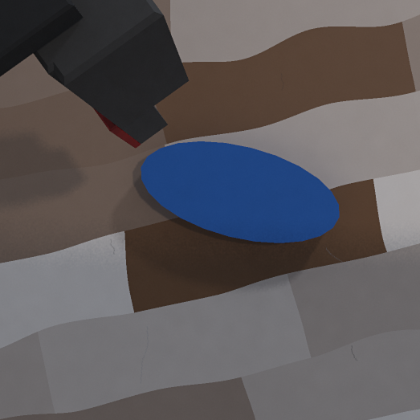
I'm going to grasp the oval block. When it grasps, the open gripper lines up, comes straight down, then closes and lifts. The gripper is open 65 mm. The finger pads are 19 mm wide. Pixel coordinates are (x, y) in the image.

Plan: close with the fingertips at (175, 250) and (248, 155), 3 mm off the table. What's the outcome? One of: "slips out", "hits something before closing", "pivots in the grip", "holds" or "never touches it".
hits something before closing
